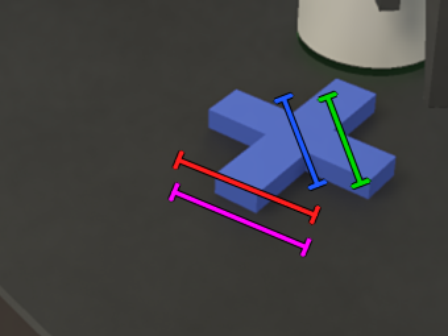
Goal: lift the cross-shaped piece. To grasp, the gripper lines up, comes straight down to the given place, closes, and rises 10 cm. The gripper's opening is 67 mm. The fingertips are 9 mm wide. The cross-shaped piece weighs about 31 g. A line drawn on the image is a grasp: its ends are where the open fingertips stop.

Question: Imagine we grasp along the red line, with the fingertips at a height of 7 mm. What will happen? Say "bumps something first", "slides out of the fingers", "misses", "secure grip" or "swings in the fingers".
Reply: secure grip
